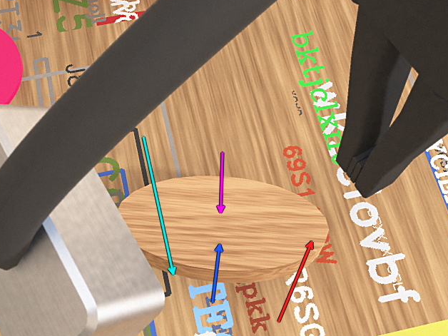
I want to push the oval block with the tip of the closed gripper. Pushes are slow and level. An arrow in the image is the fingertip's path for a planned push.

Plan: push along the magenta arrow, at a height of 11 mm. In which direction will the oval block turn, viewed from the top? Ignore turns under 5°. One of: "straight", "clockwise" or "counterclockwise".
straight
